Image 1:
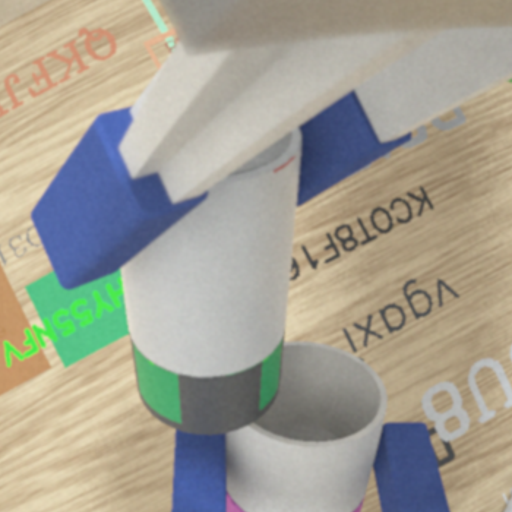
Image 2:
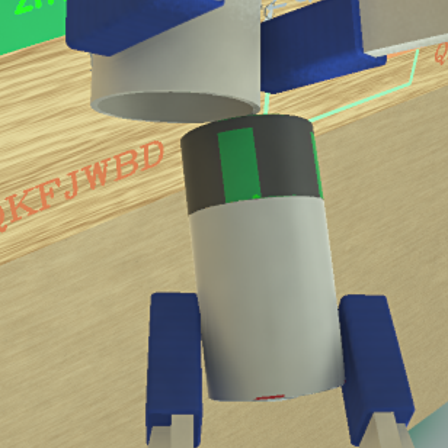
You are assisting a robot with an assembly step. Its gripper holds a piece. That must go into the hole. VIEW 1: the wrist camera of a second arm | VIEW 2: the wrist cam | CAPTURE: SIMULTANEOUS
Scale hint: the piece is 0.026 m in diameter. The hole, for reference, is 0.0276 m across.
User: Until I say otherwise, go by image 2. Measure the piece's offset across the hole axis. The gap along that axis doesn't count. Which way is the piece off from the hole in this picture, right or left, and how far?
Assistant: Right, 13 mm

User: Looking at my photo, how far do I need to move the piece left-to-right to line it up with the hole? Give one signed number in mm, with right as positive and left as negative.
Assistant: -13 mm

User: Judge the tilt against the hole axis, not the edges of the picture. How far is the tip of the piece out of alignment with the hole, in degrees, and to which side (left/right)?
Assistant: 8 degrees, left

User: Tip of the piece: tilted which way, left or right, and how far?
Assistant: 8° to the left

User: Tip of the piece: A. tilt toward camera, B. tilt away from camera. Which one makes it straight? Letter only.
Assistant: A

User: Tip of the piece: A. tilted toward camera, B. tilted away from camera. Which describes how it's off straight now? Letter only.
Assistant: B

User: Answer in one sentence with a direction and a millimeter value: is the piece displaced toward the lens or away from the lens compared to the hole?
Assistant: It is displaced 12 mm away from the lens.

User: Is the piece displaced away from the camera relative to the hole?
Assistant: Yes

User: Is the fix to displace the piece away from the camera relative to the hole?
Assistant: No
